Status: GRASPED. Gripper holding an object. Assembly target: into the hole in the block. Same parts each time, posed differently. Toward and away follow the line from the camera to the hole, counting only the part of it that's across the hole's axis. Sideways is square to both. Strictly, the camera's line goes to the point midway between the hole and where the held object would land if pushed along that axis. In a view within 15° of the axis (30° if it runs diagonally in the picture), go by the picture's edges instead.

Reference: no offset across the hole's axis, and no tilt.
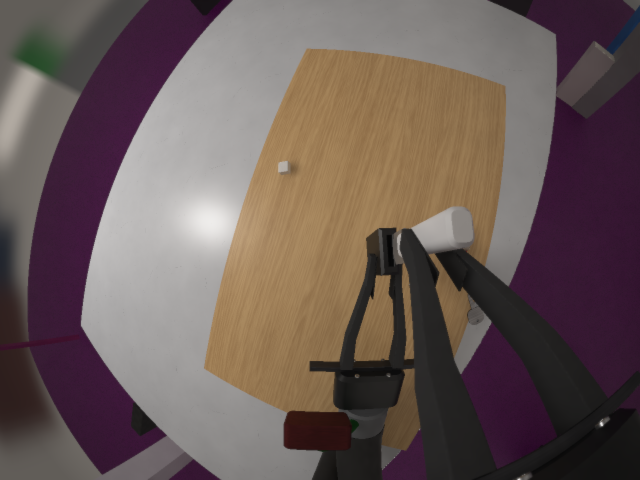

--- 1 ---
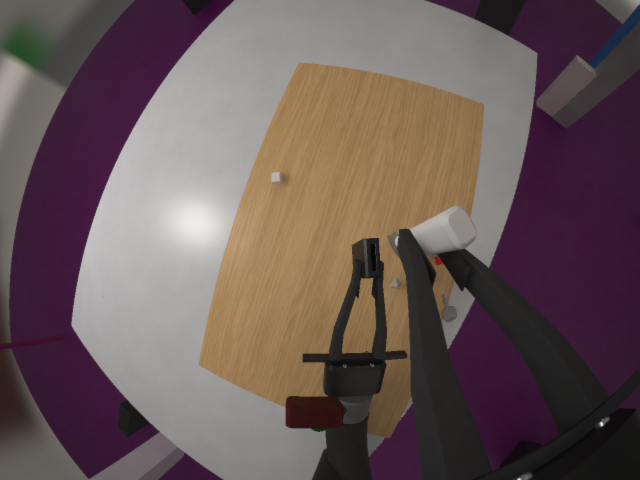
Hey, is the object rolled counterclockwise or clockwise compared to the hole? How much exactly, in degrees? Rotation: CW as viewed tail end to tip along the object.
Counterclockwise, 28.8°
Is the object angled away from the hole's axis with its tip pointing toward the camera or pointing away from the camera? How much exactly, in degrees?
Away, 4.4°
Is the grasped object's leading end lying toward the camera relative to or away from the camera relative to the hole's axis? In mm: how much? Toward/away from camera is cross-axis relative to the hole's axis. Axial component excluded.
Away, 2.9 mm

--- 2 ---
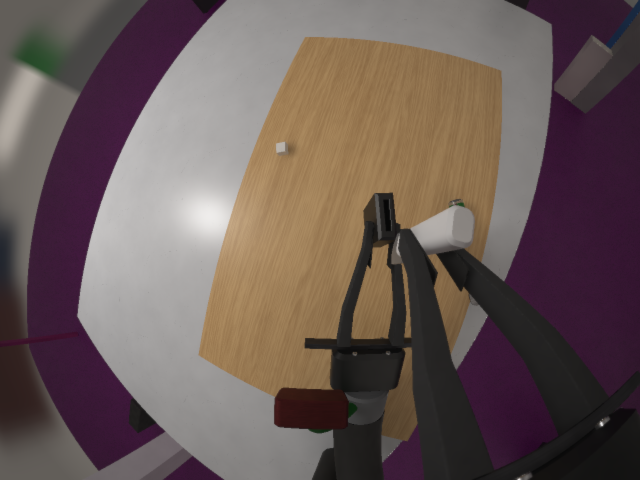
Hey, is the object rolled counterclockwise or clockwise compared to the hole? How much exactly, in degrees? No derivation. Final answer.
Clockwise, 15.1°
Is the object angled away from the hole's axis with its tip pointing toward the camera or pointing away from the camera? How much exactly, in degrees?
Toward, 0.5°

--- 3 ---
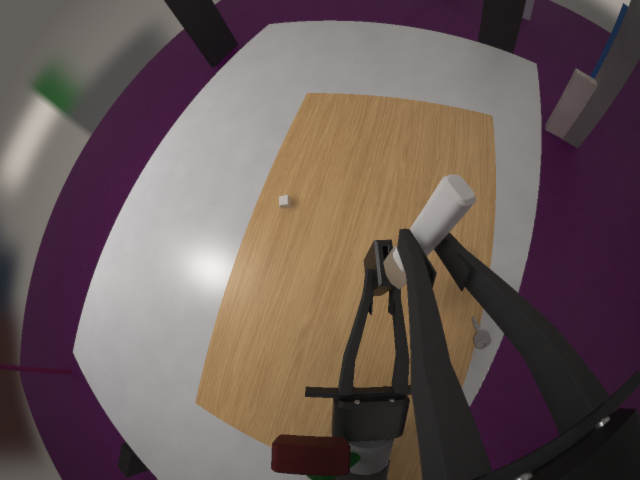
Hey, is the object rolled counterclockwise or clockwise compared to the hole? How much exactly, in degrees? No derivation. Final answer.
Counterclockwise, 22.4°
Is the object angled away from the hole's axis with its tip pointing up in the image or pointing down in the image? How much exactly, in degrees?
Down, 9.6°
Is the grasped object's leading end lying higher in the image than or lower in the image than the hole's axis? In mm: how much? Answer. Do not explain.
Lower, 17.5 mm

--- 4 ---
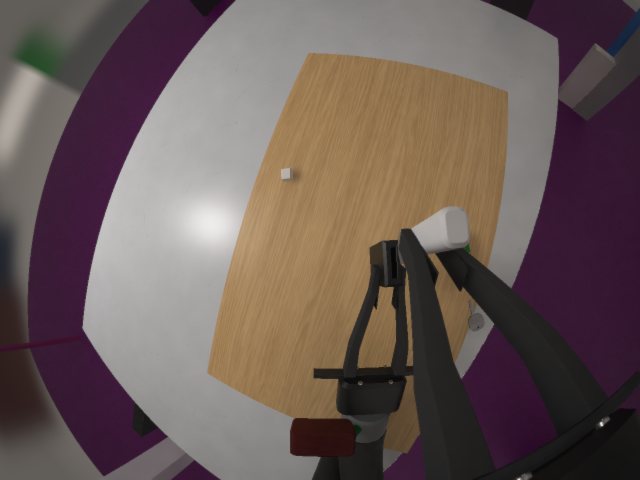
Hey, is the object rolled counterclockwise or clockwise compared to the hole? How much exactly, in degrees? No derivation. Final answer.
0.0°
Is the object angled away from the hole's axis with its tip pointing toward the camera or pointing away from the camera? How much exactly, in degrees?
Away, 3.6°
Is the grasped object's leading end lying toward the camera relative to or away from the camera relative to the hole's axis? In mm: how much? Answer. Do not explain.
Away, 2.4 mm
